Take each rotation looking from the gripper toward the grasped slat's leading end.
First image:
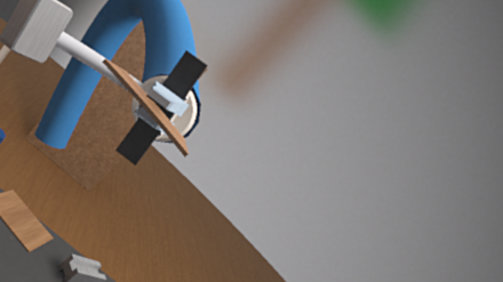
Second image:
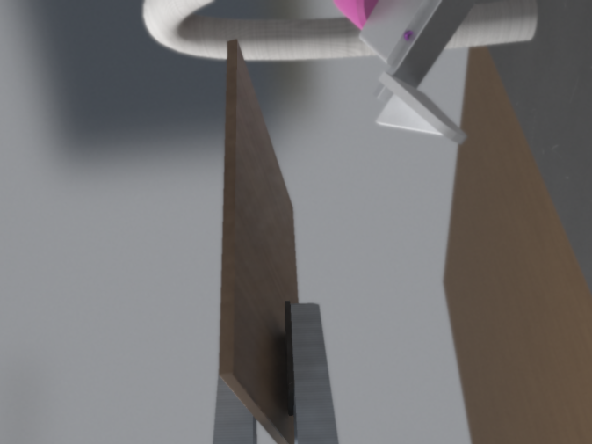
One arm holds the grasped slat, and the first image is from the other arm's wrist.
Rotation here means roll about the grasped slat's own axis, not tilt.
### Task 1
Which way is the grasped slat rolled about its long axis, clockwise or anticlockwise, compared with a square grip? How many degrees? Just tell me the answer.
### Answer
13 degrees anticlockwise
